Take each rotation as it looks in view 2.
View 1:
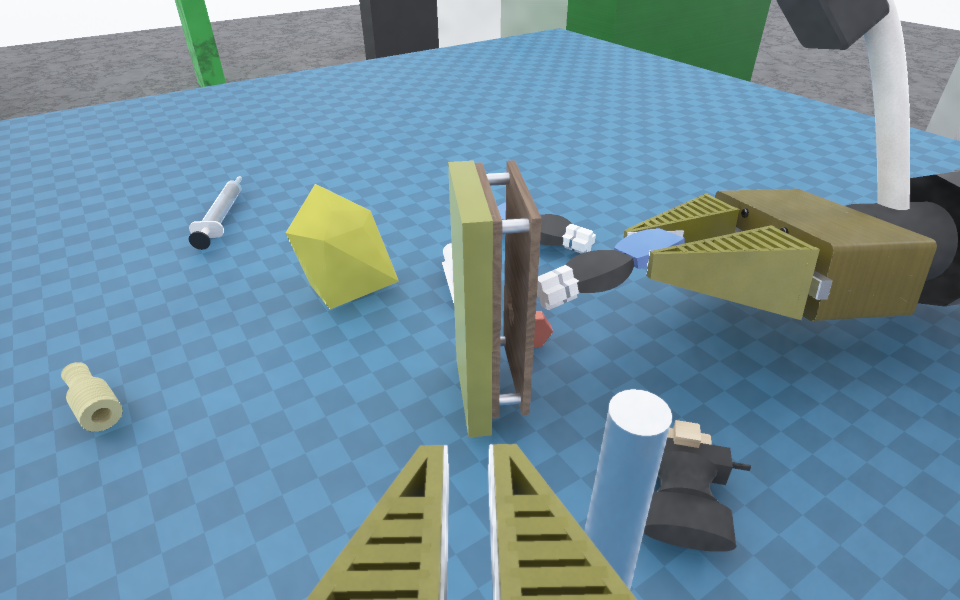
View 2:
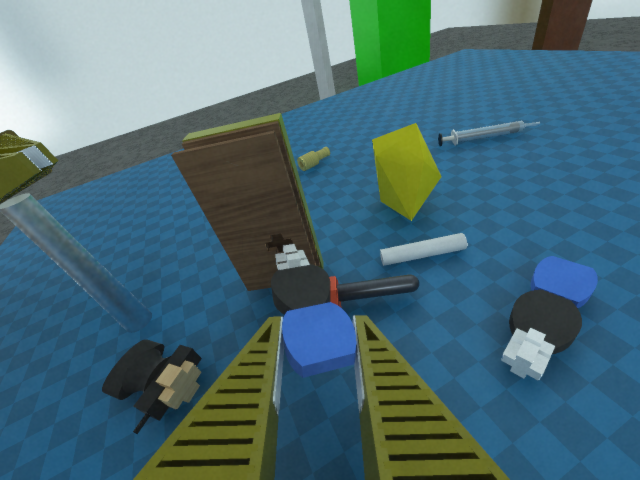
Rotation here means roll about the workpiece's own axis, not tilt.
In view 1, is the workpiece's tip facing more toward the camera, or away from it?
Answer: toward
